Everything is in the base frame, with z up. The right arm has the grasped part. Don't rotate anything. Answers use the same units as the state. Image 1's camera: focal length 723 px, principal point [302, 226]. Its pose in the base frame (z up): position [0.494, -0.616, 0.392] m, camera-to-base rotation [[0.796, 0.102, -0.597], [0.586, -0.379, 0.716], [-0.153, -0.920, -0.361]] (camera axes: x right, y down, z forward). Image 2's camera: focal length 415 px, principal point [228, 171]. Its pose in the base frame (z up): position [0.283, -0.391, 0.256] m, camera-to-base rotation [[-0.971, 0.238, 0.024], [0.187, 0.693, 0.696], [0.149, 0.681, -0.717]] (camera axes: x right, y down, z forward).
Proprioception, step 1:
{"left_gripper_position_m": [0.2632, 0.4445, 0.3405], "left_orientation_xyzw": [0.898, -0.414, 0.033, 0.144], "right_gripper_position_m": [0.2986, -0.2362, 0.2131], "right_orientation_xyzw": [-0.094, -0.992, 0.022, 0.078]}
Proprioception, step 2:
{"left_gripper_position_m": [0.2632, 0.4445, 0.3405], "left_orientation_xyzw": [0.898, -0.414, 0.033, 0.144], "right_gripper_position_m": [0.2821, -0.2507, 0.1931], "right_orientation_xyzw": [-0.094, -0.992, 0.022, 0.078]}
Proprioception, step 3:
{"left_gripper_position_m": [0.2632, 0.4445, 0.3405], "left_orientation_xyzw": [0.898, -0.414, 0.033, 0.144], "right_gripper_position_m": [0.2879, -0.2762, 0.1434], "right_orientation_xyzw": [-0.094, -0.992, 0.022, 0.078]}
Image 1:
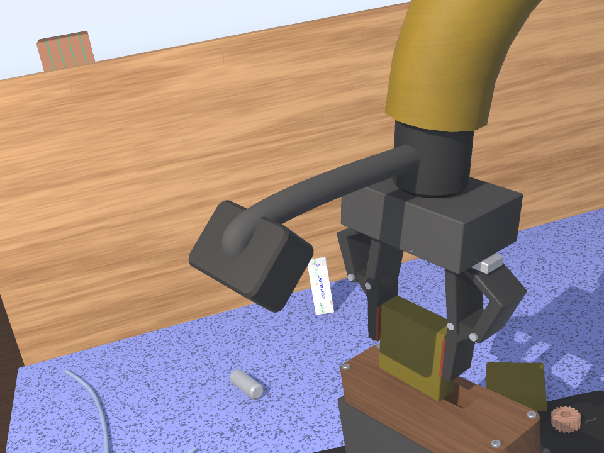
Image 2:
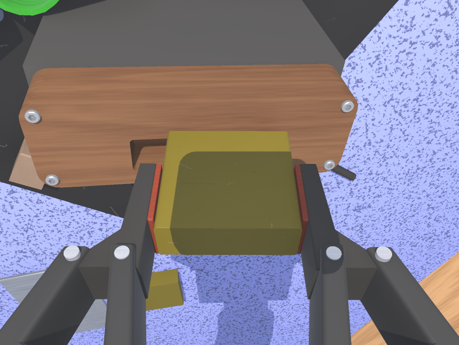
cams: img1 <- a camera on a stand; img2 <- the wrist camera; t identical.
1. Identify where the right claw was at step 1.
[0.2986, -0.2362, 0.2131]
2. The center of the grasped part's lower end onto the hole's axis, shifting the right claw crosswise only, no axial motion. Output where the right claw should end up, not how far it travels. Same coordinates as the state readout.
[0.3046, -0.2735, 0.1434]
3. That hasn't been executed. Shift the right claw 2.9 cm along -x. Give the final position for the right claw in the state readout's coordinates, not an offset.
[0.2589, -0.2762, 0.1434]
